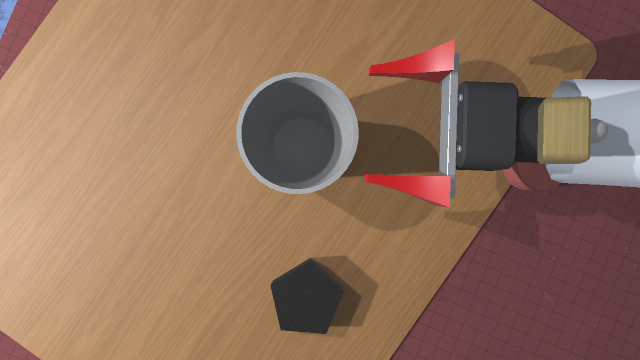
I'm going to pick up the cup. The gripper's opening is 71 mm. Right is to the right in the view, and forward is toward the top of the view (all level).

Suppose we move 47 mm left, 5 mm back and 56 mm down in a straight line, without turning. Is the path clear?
No
